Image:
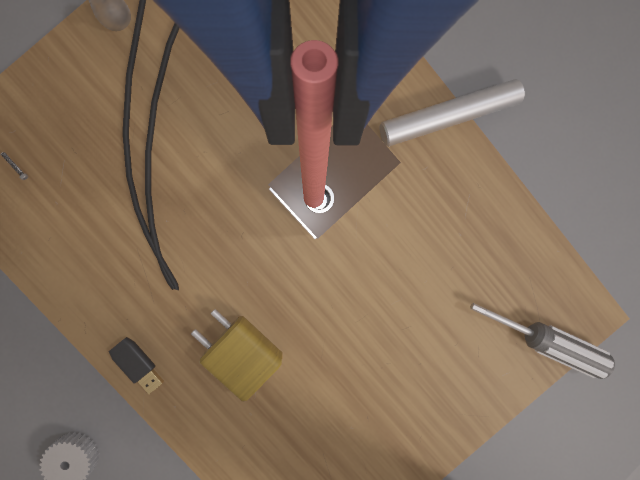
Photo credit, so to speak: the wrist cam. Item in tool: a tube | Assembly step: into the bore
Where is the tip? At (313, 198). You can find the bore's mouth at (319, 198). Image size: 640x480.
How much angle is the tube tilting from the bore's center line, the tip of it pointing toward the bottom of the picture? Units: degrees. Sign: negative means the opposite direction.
+13

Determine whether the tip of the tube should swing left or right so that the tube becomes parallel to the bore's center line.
left

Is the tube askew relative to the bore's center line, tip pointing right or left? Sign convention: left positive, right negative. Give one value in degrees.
-2
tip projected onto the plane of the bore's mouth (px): (313, 198)
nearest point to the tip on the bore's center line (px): (319, 198)
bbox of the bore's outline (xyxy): [308, 187, 330, 208]

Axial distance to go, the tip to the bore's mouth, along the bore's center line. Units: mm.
Hard to tell from nearly end-on: roughly 0 to 18 mm. A side view would help.
